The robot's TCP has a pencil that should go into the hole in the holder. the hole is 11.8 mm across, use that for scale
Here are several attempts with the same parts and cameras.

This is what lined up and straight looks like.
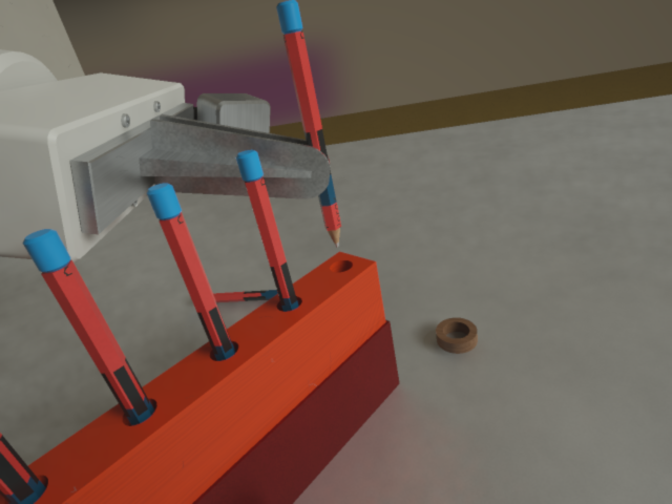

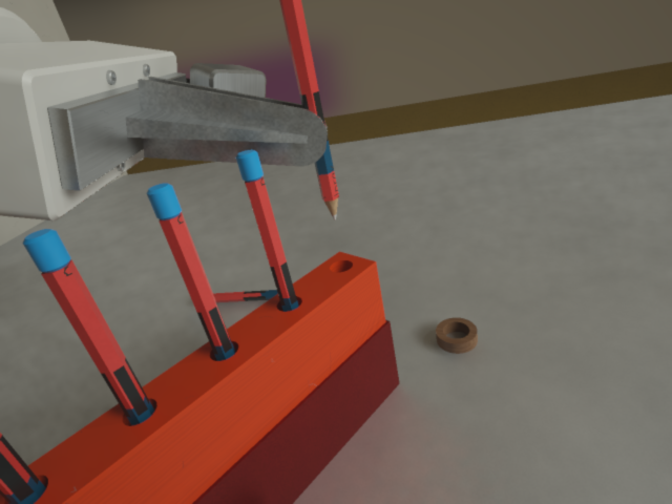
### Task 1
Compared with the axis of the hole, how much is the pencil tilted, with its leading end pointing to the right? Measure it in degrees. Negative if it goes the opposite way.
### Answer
0.0
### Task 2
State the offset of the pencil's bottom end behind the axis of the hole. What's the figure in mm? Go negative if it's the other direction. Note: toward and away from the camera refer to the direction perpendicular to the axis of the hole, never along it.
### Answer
-1
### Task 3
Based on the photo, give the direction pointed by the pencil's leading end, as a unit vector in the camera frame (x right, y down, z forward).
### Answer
[0.18, 0.87, 0.46]

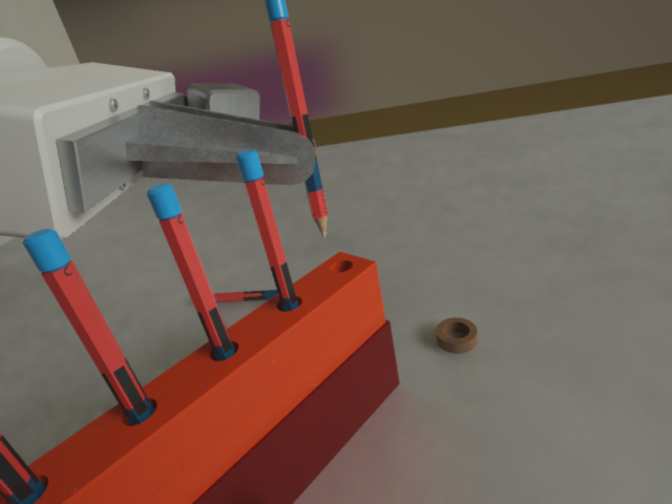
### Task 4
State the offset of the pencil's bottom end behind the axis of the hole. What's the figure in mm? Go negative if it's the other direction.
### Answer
1
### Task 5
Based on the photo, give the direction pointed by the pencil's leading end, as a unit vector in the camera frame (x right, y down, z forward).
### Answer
[0.18, 0.93, 0.32]

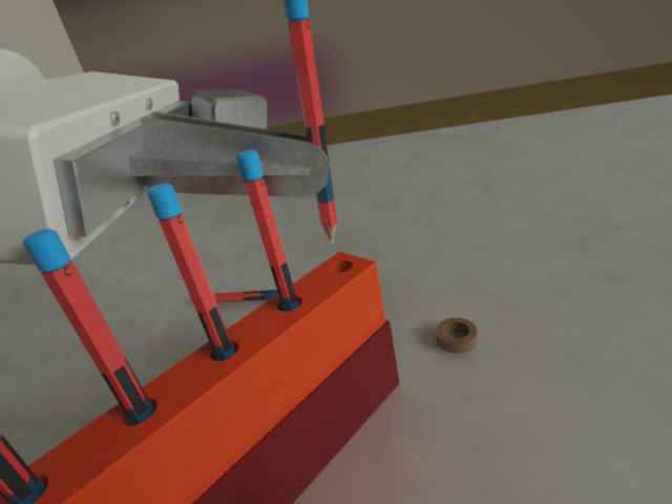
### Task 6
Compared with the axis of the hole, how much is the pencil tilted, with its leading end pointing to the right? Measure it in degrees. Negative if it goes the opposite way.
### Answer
-2.9
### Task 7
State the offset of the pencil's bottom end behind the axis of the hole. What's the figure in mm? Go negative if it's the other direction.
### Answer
-3
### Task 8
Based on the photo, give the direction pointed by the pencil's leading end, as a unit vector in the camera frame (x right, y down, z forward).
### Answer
[0.12, 0.84, 0.53]

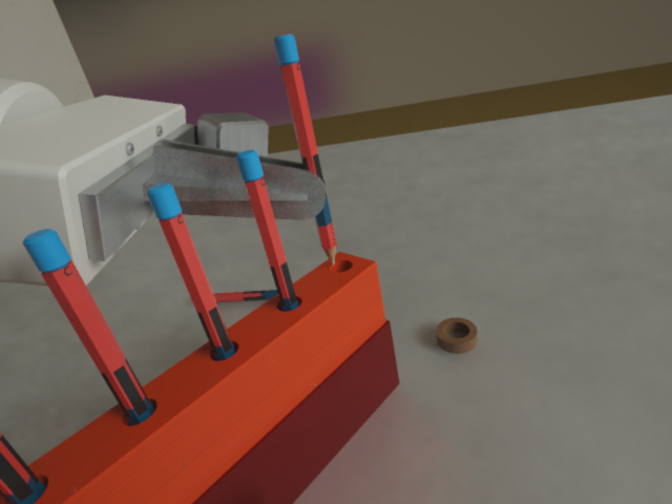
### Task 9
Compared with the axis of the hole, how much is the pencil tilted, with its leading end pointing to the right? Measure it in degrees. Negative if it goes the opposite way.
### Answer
0.0
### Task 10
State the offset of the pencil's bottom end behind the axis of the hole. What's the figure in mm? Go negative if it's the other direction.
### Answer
3
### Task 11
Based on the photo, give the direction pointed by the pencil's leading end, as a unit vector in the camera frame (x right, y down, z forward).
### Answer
[0.18, 0.87, 0.46]

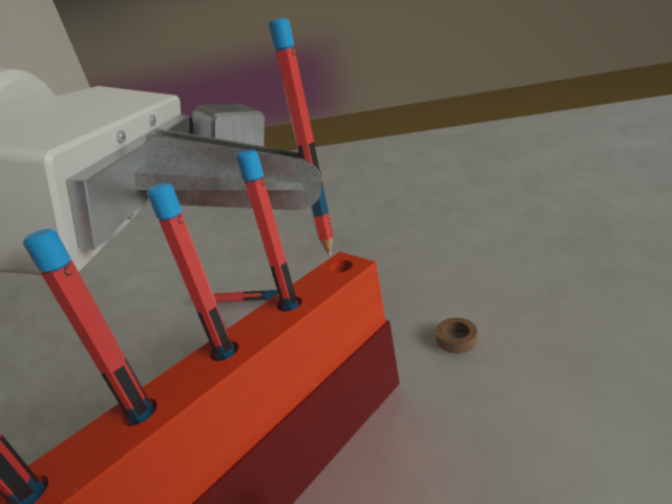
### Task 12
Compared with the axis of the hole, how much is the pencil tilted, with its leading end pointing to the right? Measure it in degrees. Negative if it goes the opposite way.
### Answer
0.0
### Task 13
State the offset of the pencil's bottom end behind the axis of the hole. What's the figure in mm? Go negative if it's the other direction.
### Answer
2
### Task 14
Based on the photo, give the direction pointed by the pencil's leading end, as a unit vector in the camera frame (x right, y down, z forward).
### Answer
[0.18, 0.87, 0.46]

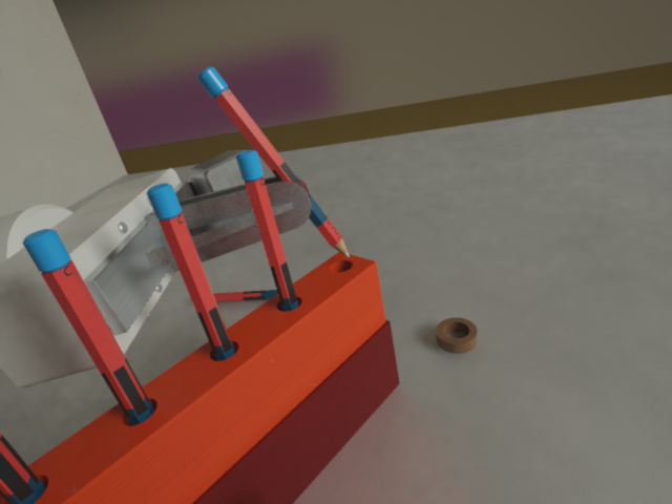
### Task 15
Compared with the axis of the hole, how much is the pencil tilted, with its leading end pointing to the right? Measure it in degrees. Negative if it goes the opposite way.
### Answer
24.2
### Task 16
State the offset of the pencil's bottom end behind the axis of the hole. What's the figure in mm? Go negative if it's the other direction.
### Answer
3
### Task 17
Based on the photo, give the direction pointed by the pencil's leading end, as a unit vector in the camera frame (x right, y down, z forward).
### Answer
[0.56, 0.73, 0.39]

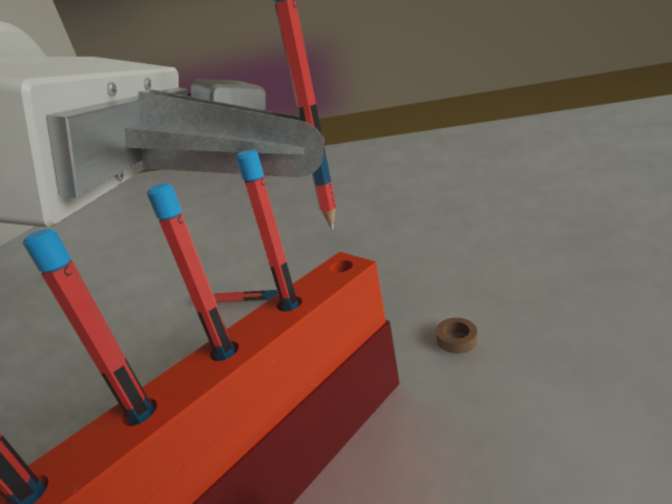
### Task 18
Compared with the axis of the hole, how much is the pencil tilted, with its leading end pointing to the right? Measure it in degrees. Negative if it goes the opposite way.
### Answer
0.0
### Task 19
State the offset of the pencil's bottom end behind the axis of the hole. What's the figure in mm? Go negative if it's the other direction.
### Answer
-1
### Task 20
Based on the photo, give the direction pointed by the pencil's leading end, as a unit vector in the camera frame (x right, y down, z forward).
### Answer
[0.18, 0.87, 0.46]
